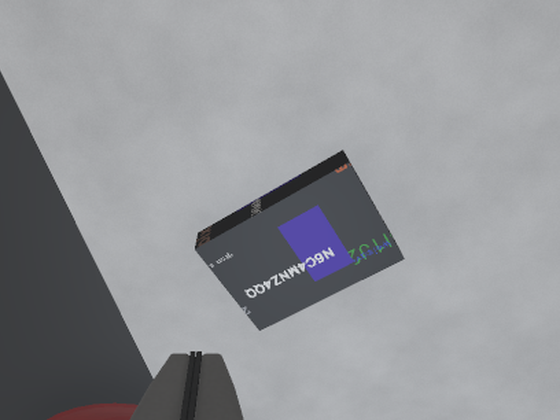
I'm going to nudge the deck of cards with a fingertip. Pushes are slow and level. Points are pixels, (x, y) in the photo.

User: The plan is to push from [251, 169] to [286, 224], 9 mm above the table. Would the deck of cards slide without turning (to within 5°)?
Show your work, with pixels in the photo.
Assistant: In the photo, it goes mostly down.
The center of mass is at [298, 245].
The push's line passes through the center of mass.
Pushing down, through the center of mass, slides it with almost no turn.
Answer: Yes.
